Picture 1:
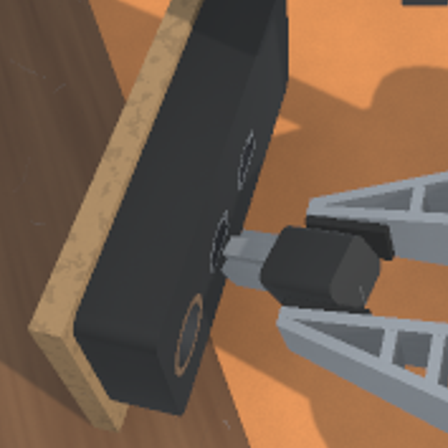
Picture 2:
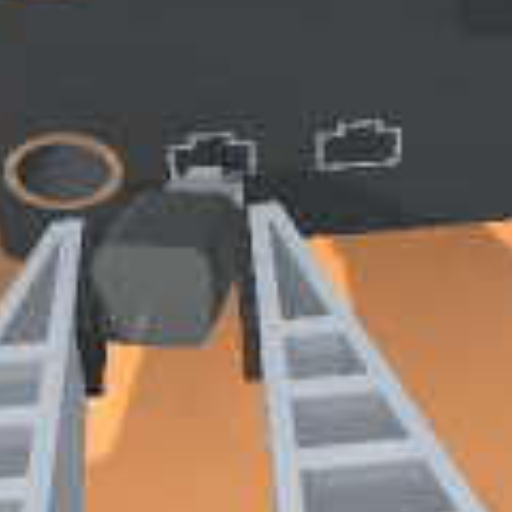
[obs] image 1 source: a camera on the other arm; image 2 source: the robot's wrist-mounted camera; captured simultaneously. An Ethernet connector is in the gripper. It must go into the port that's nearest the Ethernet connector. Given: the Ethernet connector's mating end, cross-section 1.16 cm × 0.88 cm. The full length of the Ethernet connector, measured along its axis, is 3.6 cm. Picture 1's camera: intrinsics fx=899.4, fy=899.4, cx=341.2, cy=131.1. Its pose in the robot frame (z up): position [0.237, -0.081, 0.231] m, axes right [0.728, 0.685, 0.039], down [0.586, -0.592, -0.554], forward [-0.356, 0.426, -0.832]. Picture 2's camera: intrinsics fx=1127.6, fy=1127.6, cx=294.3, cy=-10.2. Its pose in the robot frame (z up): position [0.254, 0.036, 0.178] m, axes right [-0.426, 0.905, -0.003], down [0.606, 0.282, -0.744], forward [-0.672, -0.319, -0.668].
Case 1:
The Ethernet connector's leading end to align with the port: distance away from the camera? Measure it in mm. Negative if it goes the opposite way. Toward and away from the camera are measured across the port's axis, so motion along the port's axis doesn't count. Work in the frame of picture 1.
-2.5
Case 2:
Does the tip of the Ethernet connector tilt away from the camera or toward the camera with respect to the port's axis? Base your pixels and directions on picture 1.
away
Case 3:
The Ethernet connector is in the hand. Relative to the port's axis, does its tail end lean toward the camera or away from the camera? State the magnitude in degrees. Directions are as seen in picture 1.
toward, 35 deg
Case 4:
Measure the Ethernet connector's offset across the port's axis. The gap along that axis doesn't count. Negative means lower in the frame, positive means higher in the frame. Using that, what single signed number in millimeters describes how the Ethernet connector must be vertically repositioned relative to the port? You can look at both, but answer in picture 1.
+2.4 mm
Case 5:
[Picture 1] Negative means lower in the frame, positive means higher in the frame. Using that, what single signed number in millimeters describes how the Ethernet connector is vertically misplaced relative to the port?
-2.4 mm
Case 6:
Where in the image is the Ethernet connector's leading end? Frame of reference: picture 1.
[239, 257]
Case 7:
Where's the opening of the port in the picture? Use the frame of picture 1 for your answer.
[219, 242]
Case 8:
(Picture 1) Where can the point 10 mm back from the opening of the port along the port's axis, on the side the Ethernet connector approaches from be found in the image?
[260, 251]
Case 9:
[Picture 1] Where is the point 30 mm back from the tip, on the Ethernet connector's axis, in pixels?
[336, 274]
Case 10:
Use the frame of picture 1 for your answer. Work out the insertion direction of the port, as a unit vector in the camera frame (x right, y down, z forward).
[-0.98, -0.20, 0.09]
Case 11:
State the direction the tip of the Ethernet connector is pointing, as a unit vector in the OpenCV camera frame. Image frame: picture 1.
[-0.78, -0.04, 0.63]
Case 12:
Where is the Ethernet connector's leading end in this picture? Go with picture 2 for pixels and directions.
[207, 199]
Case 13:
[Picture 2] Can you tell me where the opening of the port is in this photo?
[212, 160]
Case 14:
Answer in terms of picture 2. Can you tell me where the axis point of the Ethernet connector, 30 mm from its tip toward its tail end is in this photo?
[162, 278]
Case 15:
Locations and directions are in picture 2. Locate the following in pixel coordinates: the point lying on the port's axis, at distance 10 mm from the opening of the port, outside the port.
[215, 211]
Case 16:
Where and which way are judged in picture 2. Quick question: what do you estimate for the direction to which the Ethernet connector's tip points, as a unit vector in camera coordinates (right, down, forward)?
[0.13, -0.17, 0.98]
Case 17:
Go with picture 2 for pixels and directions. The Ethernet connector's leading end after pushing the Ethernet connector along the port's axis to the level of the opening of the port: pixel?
[206, 174]
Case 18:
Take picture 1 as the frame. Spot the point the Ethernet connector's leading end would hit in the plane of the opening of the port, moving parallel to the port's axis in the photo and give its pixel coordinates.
[218, 252]
